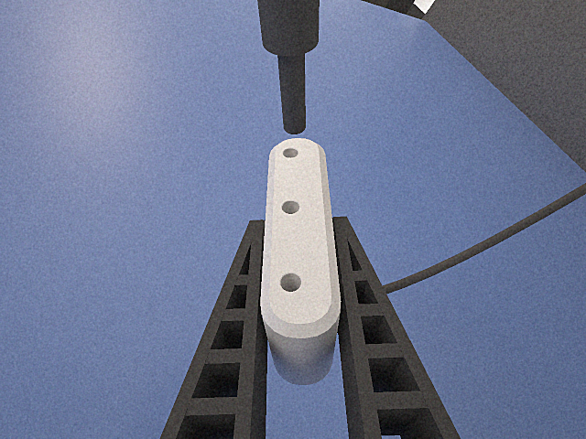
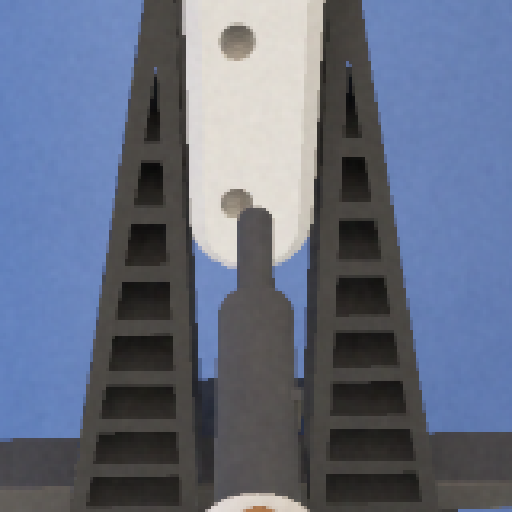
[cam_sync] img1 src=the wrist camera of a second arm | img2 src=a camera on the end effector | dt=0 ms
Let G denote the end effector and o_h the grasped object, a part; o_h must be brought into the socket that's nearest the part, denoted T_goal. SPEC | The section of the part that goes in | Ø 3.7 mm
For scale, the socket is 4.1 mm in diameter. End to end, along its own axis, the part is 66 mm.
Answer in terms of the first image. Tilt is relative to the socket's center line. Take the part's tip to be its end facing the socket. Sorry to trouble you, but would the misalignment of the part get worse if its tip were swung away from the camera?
Yes
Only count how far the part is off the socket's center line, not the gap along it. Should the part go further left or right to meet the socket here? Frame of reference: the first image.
left
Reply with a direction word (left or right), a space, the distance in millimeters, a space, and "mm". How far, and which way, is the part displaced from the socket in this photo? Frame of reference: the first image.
right 2 mm
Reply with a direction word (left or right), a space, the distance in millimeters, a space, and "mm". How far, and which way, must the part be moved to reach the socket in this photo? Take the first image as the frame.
left 2 mm
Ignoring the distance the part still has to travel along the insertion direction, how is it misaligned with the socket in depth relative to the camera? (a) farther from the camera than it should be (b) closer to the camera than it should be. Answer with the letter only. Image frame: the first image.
b
